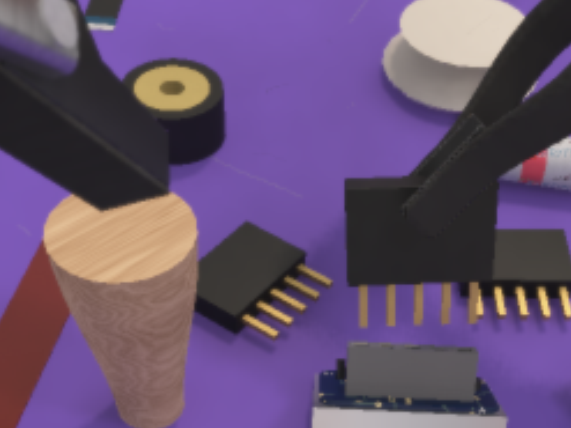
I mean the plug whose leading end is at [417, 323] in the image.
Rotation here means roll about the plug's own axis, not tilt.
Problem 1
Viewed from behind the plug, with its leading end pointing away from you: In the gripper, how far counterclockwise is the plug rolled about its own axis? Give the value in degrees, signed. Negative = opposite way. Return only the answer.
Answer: -3
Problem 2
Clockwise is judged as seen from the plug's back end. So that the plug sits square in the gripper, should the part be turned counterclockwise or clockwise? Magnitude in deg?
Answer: counterclockwise, 3°
